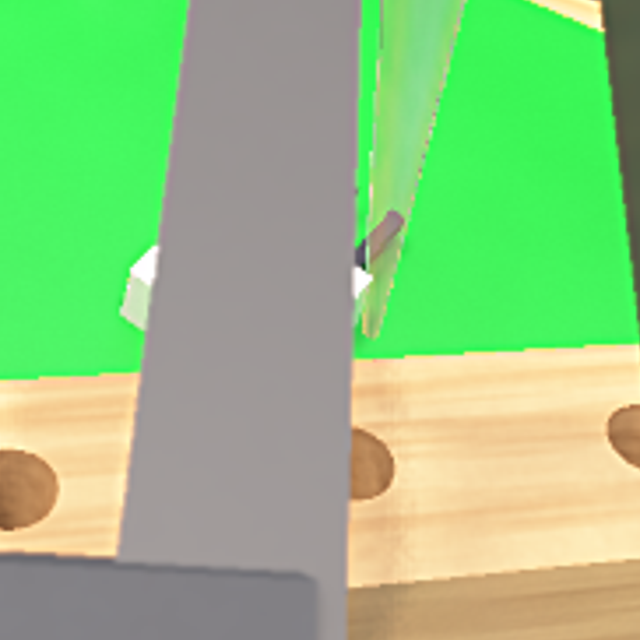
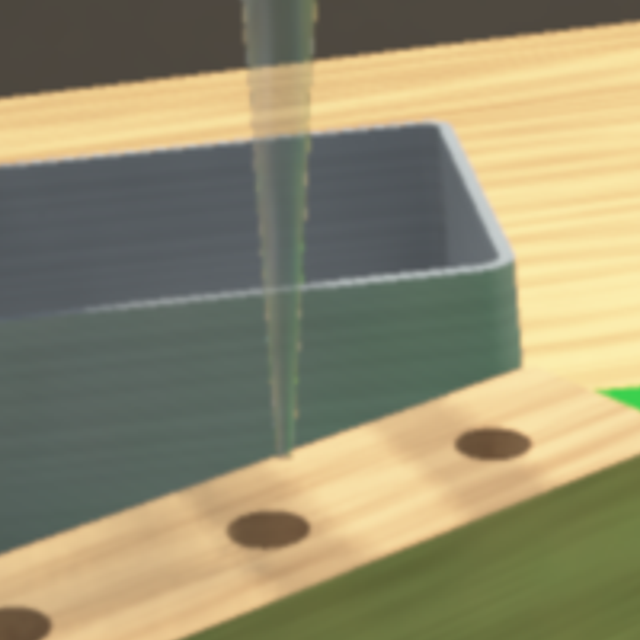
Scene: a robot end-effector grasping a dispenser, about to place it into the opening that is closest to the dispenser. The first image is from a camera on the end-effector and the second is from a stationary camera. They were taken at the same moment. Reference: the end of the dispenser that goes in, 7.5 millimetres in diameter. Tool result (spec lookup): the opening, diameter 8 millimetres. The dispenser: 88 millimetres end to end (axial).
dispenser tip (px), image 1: (370, 331)
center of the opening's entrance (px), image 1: (348, 462)
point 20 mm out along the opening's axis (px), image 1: (396, 278)
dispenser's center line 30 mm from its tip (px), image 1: (409, 82)
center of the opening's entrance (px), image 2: (268, 529)
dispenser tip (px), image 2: (284, 457)
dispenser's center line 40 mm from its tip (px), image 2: (279, 12)
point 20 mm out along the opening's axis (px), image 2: (260, 332)
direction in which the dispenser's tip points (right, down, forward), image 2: [0.00, 0.99, 0.16]
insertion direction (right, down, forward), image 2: [0.01, 0.93, 0.37]
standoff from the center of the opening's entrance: 10 mm
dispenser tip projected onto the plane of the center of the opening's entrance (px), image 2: (288, 552)
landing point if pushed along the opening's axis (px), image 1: (348, 416)
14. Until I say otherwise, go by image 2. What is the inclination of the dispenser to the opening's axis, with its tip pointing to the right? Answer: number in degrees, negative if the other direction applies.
-1
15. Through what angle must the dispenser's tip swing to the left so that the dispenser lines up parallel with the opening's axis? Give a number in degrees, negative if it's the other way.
-1
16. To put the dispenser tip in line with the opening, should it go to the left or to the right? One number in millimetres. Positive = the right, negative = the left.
-2
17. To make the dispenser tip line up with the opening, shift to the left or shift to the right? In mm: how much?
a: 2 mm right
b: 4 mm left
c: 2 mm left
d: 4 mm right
c
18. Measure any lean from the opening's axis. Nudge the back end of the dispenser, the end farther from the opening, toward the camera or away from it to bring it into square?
Toward the camera
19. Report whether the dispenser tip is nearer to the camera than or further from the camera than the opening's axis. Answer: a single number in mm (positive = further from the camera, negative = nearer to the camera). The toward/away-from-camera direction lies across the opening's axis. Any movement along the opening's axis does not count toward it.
-5
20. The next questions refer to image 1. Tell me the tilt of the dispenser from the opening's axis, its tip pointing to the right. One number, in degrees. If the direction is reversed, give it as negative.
3
